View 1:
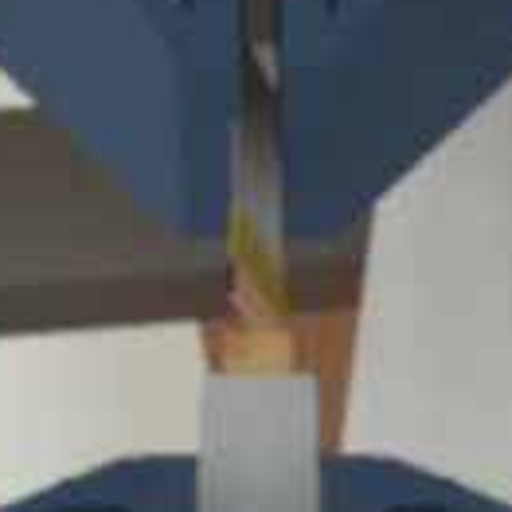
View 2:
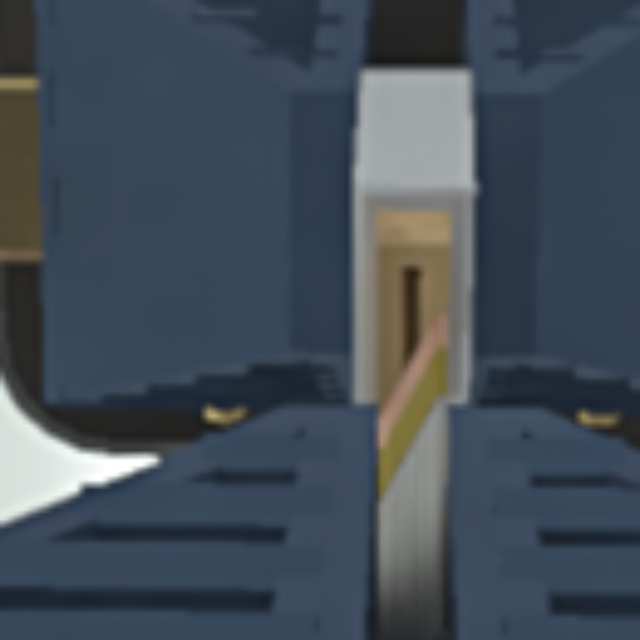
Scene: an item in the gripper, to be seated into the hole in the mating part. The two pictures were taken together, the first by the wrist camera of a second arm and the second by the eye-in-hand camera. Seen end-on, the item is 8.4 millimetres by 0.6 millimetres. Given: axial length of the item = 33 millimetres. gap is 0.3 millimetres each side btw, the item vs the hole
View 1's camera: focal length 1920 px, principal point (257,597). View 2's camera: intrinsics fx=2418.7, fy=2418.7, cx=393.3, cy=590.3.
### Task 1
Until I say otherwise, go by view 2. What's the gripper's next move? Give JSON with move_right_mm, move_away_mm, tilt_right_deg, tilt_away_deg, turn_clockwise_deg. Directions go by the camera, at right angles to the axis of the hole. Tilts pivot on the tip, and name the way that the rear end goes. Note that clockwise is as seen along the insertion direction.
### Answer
{"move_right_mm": 0.0, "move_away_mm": 1.9, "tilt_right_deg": 0, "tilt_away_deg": 0, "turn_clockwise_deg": -25}
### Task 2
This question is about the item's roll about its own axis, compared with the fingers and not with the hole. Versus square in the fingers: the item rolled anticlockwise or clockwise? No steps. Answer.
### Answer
Clockwise
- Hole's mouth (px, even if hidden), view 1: (257,398)
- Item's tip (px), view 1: (257,331)
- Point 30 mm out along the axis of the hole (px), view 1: (257,135)
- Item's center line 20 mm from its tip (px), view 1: (257,161)
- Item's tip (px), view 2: (411,373)
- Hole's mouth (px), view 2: (412,334)
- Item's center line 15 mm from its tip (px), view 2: (409,501)
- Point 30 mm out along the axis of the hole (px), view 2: (408,590)
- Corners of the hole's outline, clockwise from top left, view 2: (403,268), (422,269), (420,397), (402,396)
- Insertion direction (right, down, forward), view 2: [0.01, -0.54, 0.84]
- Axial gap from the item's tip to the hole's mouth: 0.0090 m
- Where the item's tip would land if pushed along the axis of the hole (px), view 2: (412,306)
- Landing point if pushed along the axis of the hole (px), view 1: (257,417)
